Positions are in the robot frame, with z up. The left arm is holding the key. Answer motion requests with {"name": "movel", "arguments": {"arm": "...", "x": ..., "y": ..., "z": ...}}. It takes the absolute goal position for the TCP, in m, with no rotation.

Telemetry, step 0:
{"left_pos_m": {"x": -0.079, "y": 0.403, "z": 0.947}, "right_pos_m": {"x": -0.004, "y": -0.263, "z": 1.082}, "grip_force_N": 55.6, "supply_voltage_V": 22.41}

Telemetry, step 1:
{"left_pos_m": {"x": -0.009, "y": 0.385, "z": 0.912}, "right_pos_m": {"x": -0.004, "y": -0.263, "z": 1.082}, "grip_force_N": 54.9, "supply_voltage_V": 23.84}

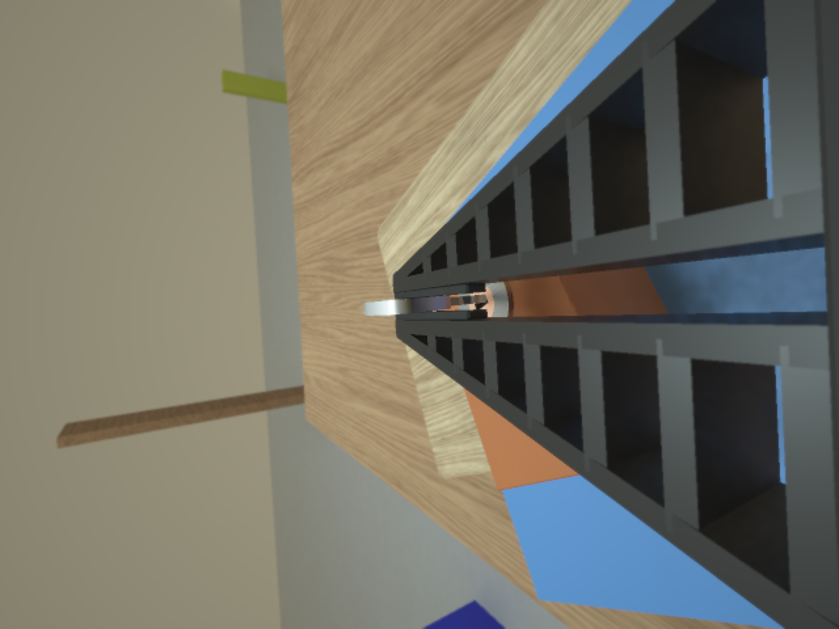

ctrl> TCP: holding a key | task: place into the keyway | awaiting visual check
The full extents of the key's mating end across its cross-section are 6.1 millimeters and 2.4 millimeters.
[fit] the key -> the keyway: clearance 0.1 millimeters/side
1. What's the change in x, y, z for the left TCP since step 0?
{"x": 0.070, "y": -0.018, "z": -0.035}
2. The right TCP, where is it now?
{"x": -0.004, "y": -0.263, "z": 1.082}
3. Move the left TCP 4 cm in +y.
{"name": "movel", "arguments": {"arm": "left", "x": -0.009, "y": 0.425, "z": 0.912}}
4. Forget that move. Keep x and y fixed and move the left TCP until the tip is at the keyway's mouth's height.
{"name": "movel", "arguments": {"arm": "left", "x": -0.009, "y": 0.385, "z": 0.910}}
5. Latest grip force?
54.9 N
